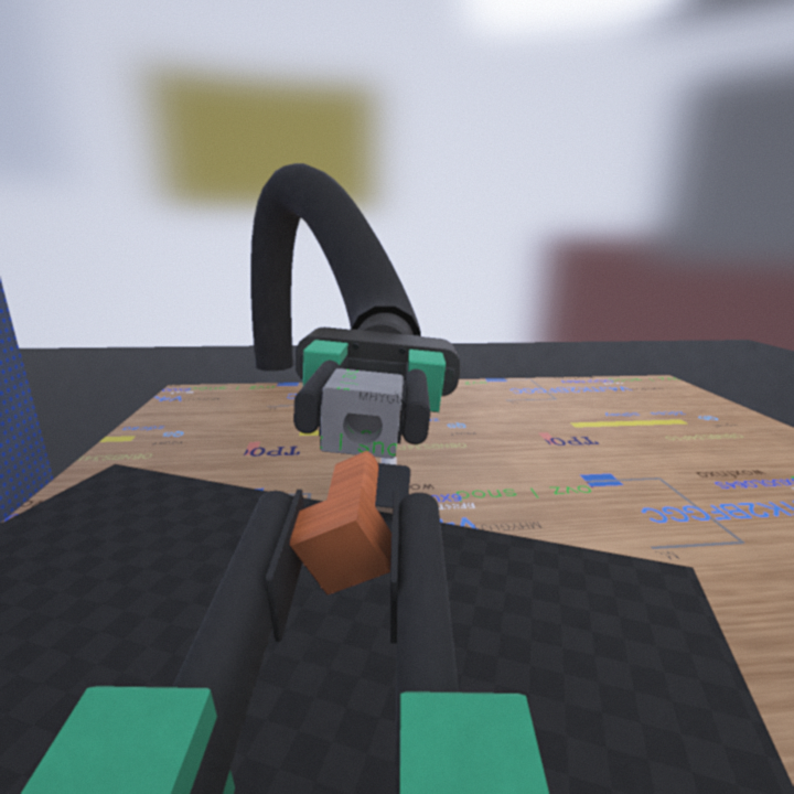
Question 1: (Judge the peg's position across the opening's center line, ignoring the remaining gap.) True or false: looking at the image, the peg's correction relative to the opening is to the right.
False

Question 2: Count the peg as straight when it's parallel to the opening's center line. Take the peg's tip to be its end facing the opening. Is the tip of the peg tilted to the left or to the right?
The tip is tilted to the left.

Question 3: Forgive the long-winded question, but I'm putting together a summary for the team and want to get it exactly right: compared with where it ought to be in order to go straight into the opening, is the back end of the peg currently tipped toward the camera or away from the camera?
Away

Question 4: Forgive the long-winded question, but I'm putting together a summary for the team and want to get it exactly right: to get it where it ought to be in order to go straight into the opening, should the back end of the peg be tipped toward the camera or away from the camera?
Toward

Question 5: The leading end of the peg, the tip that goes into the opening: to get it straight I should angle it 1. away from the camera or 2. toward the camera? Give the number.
1

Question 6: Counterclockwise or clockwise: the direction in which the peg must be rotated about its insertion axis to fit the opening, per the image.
clockwise

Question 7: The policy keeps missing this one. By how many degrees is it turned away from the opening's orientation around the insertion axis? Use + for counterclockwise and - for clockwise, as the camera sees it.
32°

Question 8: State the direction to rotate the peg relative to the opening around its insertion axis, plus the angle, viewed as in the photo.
clockwise, 32°
